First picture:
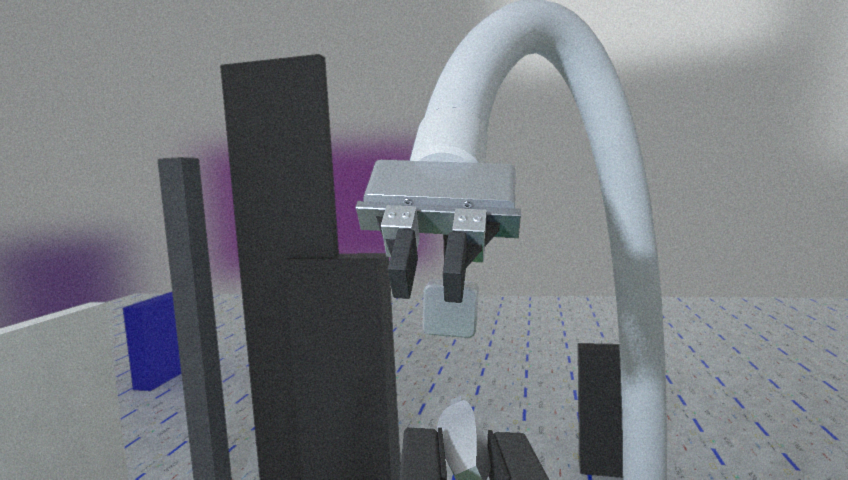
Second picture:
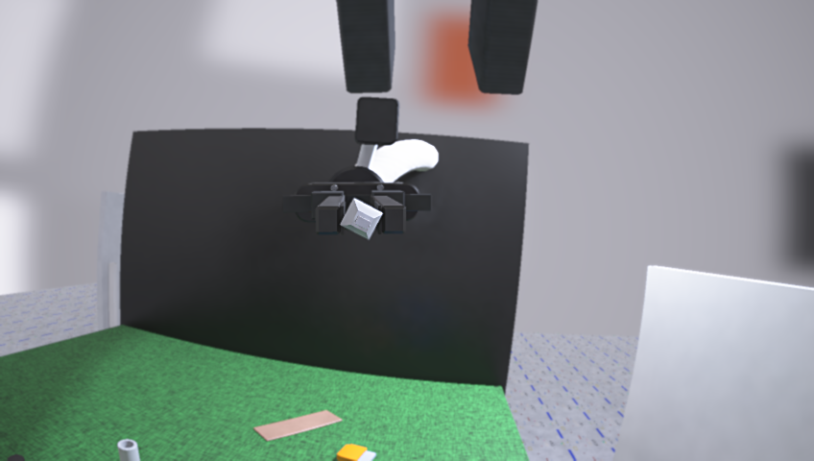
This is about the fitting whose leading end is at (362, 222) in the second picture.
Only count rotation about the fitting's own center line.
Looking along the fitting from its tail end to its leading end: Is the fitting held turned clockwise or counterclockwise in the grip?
counterclockwise
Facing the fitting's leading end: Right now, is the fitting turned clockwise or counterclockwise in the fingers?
clockwise
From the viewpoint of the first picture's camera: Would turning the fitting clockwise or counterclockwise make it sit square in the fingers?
clockwise
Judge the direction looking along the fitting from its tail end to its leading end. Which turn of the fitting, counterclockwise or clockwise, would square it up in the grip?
clockwise
